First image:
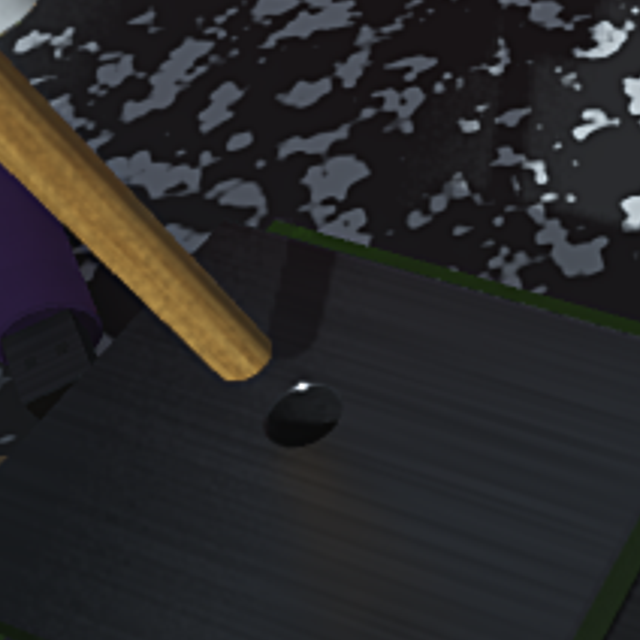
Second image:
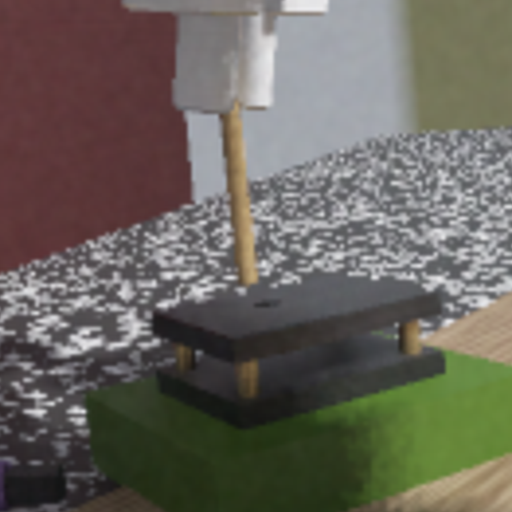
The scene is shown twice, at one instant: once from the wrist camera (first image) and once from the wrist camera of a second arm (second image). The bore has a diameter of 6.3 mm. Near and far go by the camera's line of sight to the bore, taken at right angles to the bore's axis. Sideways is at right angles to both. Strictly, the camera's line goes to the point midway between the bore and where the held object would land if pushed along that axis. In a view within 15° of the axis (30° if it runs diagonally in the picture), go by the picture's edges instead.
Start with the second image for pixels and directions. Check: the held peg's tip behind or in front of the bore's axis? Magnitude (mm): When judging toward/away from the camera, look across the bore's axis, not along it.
in front, 1 mm

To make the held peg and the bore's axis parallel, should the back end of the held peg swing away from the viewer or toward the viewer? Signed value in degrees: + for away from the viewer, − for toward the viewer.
+6

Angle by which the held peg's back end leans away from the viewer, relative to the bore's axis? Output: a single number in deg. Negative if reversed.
-6
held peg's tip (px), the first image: (244, 356)
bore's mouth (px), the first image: (303, 414)
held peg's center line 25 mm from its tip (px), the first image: (46, 154)
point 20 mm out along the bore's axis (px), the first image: (197, 260)
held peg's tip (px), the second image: (247, 281)
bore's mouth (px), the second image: (266, 303)
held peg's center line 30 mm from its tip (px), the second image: (233, 151)
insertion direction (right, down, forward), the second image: [0.09, 0.99, 0.09]
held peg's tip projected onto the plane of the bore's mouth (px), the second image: (250, 306)
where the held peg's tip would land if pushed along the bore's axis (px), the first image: (272, 395)

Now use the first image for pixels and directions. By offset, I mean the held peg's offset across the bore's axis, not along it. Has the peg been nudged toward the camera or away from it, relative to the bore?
Away from it

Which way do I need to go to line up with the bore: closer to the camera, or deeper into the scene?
Closer to the camera.
